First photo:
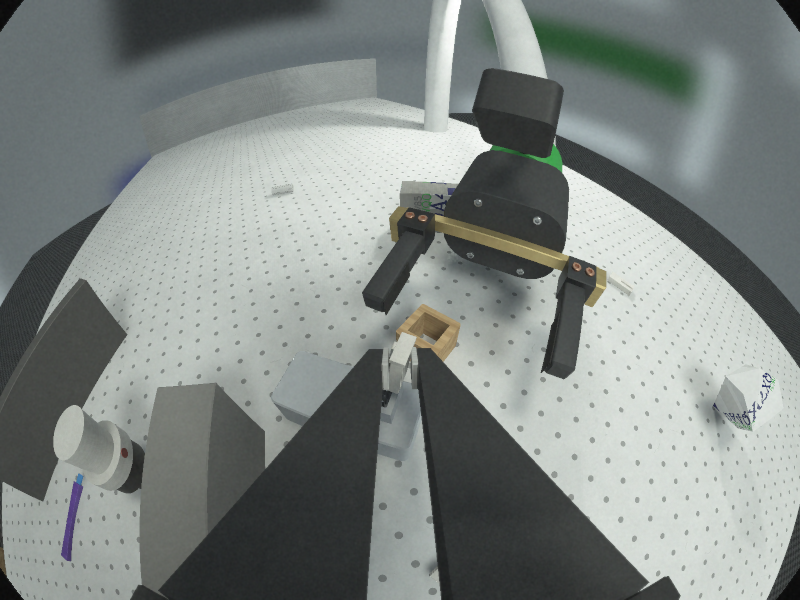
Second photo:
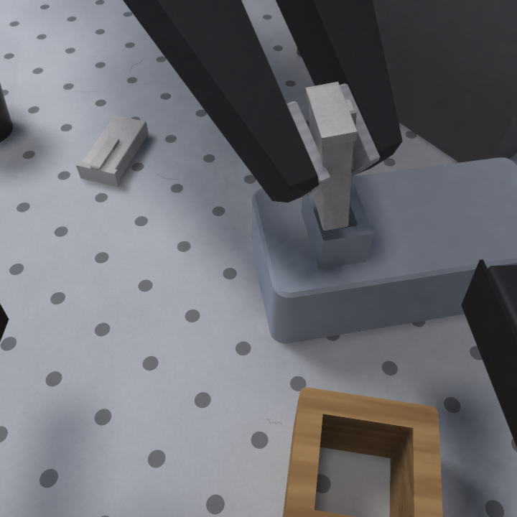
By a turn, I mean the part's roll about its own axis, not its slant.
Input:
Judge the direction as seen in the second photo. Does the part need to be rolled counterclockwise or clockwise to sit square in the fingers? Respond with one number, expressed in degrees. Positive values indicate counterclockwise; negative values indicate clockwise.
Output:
20
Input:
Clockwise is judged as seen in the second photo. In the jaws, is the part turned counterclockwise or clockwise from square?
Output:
Clockwise
